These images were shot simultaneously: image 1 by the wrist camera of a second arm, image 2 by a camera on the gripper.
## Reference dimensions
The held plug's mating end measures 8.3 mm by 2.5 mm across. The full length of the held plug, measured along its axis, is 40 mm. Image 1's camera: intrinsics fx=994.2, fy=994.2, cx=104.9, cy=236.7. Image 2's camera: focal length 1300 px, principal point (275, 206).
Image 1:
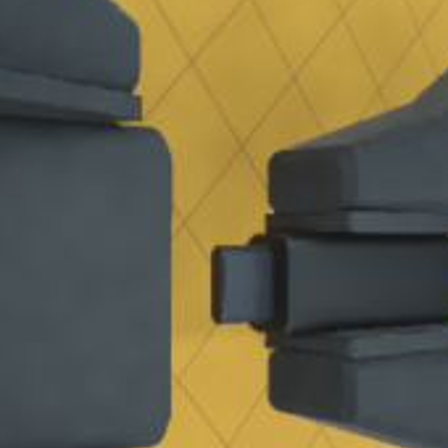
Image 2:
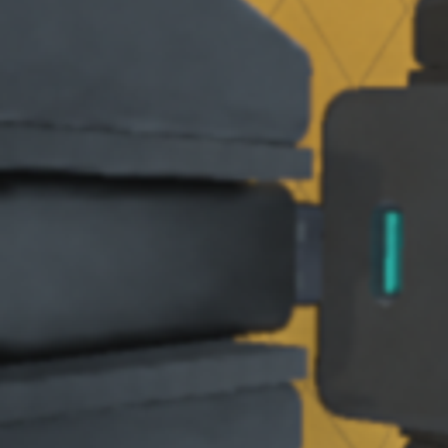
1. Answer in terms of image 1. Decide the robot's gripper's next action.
It's lined up and straight, so guide it straight in.
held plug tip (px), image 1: (216, 285)
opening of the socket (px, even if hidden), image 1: (124, 287)
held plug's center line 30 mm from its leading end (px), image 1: (406, 278)
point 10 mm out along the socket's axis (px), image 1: (204, 285)
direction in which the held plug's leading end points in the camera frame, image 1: [-0.83, 0.00, -0.56]
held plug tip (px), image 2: (310, 254)
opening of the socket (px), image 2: (386, 252)
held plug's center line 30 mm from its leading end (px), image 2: (31, 264)
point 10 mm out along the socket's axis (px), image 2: (322, 254)
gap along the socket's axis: 11.7 mm
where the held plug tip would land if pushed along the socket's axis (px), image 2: (385, 252)
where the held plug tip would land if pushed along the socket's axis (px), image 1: (124, 287)
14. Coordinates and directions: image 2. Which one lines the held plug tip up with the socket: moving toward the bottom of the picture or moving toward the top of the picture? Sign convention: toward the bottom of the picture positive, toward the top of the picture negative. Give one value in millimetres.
0.0
